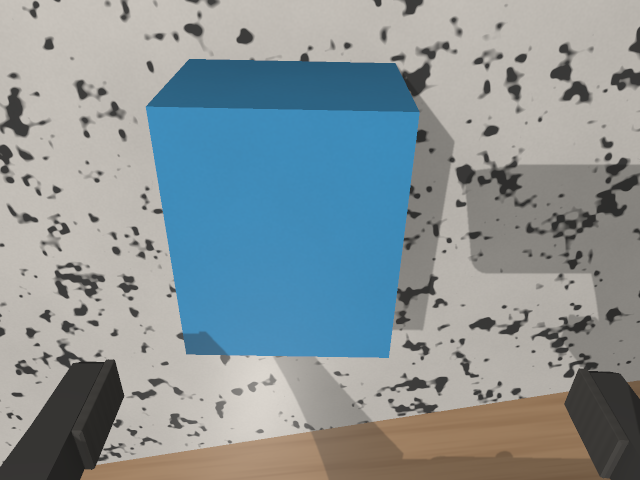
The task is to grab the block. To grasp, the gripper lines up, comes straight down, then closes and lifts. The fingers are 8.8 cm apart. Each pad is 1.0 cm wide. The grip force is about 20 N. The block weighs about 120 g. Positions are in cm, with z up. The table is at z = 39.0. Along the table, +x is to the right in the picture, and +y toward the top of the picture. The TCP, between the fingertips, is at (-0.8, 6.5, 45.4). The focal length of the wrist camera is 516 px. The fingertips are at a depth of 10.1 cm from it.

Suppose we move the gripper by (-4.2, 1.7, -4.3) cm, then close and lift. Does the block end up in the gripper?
No.

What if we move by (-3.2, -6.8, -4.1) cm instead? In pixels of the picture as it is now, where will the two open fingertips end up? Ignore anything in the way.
(105, 427) and (370, 431)

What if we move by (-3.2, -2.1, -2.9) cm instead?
(51, 350) and (383, 357)

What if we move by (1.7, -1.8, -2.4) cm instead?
(231, 354) and (579, 361)

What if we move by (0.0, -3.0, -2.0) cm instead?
(170, 401) and (508, 407)
